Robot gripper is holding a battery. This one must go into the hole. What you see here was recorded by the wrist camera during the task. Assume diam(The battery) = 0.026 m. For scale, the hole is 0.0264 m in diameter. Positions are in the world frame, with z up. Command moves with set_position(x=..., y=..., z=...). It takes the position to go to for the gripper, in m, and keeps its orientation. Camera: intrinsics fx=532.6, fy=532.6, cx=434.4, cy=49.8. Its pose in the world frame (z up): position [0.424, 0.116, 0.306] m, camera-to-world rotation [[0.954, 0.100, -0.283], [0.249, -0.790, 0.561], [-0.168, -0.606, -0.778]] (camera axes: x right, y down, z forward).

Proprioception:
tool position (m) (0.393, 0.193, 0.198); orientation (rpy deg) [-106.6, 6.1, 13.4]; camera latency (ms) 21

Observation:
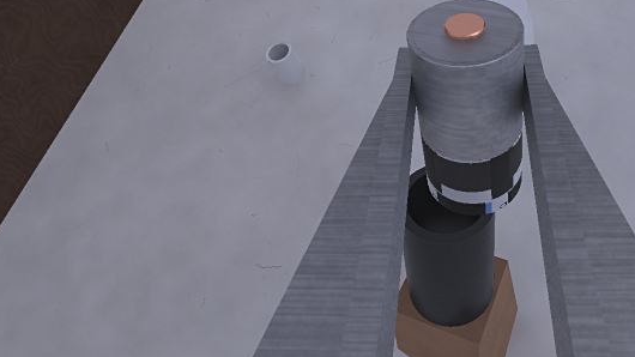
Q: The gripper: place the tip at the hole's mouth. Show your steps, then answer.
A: Now at (0.393, 0.193, 0.198)
Move by (-0.014, 0.003, -0.031)
x: 0.393 - 0.014 = 0.379
y: 0.193 + 0.003 = 0.196
z: 0.198 - 0.031 = 0.167
So: set_position(x=0.379, y=0.196, z=0.167)
